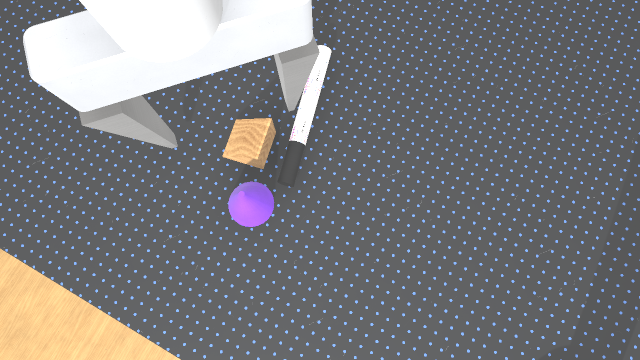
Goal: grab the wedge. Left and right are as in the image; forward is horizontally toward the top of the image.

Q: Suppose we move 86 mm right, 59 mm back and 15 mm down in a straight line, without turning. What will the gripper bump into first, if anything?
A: The marker
